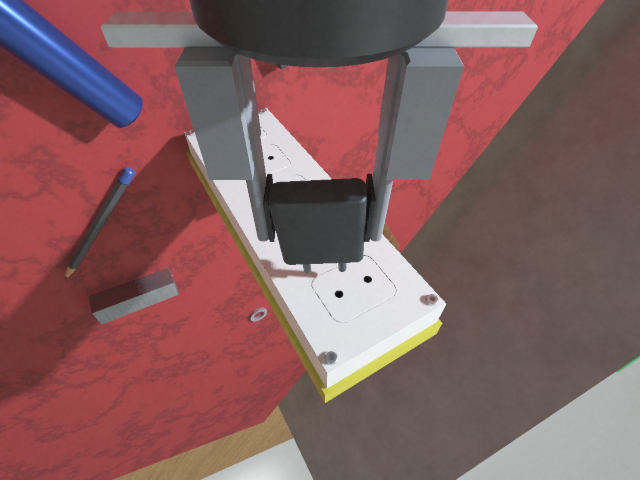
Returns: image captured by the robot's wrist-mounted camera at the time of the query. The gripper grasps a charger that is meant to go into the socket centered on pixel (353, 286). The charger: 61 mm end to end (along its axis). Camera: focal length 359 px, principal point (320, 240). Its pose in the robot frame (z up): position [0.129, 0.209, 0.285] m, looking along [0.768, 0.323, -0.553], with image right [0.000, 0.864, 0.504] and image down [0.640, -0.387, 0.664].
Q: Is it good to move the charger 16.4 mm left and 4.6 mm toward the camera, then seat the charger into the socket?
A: Not yet. That move goes the wrong way. Swing the charger's rear end 3° right and 3° away from the camera, pivoting on its tip. Roll it 30° counterclockwise, as seen from its rear end. Move the charger 16.4 mm right and 4.6 mm toward the camera. Then slide it straight in.
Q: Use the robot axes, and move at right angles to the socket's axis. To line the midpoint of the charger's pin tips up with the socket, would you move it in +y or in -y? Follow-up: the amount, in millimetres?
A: +y, 10.6 mm
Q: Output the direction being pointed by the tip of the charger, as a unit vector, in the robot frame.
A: [1.00, 0.08, -0.01]
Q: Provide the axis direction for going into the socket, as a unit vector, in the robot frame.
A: [1.00, 0.00, 0.00]
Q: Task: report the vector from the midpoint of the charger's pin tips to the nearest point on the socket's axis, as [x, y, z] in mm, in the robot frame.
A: [0.0, 10.6, 13.3]
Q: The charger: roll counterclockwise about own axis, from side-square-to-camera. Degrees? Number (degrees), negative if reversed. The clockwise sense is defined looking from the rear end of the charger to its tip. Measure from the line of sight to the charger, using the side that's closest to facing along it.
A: -4
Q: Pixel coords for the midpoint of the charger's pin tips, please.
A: (324, 269)
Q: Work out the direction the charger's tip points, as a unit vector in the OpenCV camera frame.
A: [0.06, 0.60, 0.80]
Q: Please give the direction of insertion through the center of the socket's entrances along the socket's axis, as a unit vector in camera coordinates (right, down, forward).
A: [0.00, 0.64, 0.77]
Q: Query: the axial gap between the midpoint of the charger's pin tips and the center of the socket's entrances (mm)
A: 7.3 mm
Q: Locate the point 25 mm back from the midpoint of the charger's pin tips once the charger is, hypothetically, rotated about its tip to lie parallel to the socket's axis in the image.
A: (325, 240)
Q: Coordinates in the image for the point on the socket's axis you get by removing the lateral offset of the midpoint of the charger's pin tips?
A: (354, 279)
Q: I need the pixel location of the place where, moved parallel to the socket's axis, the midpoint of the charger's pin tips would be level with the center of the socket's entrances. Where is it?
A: (324, 277)
